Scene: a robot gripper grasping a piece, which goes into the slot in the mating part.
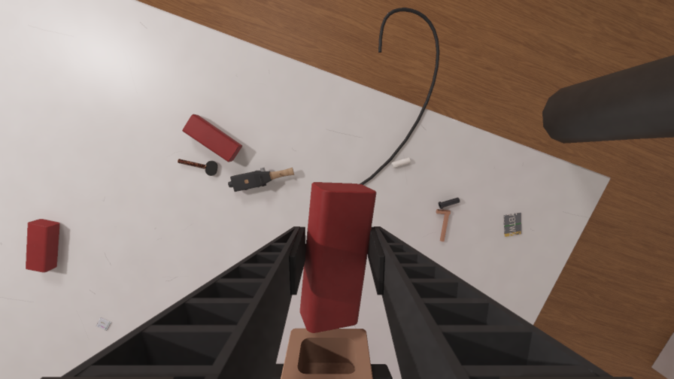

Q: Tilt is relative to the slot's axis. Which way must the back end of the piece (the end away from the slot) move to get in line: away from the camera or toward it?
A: Toward it

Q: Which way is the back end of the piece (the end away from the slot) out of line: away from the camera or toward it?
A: Away from the camera

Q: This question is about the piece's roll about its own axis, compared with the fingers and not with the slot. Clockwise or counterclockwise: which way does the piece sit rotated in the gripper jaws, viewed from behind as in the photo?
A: Counterclockwise

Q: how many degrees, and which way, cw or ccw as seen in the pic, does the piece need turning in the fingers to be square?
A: 22.1° cw

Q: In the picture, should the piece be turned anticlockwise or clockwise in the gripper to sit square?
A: clockwise

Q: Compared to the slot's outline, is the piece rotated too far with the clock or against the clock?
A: against

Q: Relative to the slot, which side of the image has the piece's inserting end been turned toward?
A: Left

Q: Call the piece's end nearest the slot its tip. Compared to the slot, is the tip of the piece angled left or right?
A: Left.

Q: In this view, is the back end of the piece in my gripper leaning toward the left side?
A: No

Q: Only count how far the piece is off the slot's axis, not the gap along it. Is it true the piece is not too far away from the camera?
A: No

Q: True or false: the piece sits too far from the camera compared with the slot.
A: True
